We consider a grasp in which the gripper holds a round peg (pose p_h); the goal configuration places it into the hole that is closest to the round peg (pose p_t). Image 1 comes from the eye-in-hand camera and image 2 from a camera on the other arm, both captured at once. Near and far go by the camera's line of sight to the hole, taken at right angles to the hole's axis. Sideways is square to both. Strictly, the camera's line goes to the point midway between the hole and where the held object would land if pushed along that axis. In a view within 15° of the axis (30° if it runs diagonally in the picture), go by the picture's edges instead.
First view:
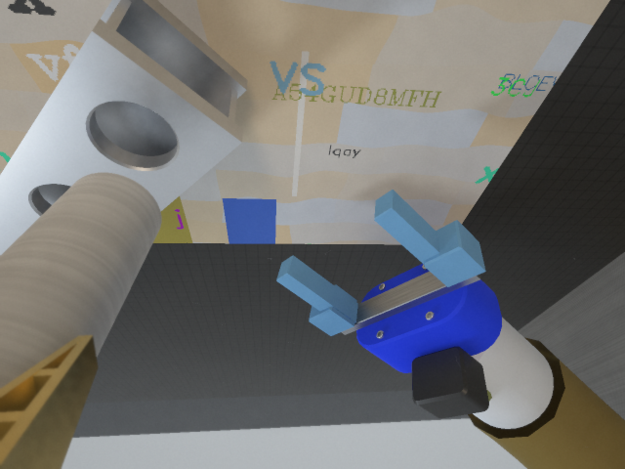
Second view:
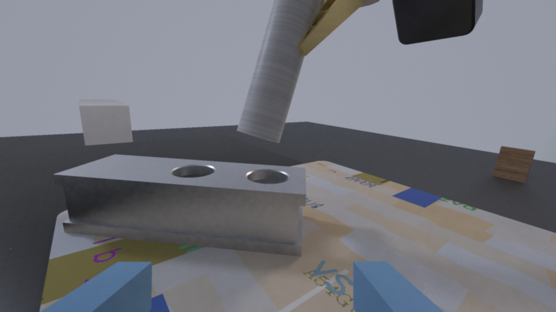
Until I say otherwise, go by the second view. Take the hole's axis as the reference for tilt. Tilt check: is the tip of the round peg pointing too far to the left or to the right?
left

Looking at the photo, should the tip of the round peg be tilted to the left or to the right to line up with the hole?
To the right.

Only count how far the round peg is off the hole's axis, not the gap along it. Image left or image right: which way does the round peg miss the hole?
Image left

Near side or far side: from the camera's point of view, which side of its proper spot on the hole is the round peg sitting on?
Near side

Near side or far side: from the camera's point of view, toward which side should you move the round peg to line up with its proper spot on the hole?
Far side

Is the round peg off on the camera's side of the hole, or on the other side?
the camera's side

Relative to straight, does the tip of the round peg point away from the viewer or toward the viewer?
toward
